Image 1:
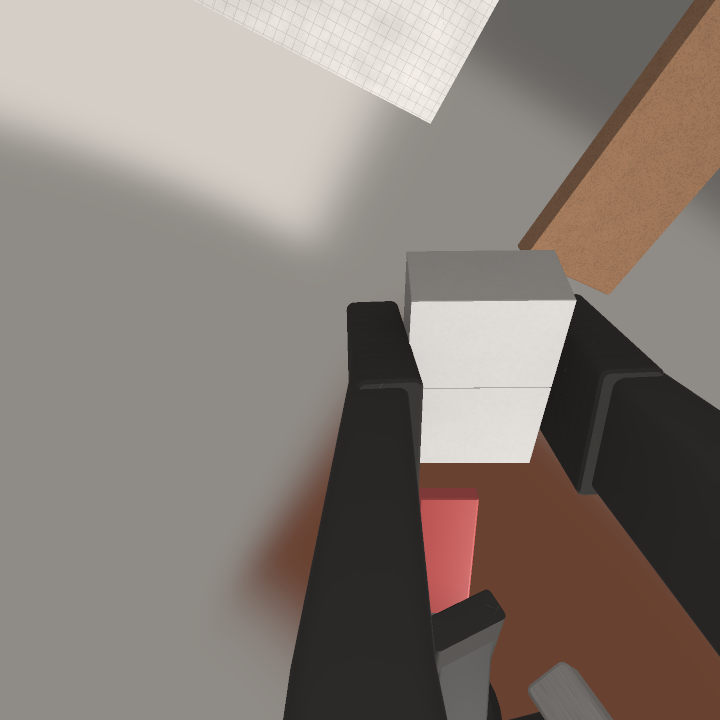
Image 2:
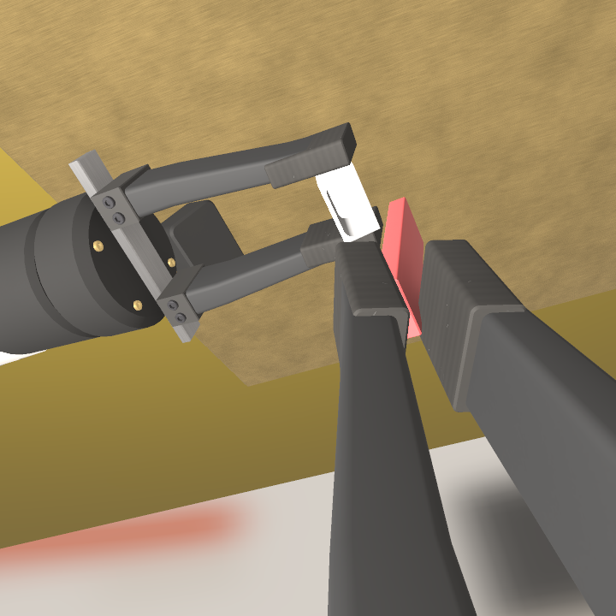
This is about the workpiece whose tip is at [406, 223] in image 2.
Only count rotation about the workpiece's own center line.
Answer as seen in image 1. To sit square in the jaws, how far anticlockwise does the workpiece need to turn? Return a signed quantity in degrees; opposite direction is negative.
26.9
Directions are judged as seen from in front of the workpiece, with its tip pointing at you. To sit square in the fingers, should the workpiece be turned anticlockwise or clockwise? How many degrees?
Anticlockwise, 26.9°
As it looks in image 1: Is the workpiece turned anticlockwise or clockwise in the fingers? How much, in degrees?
Clockwise, 26.9°
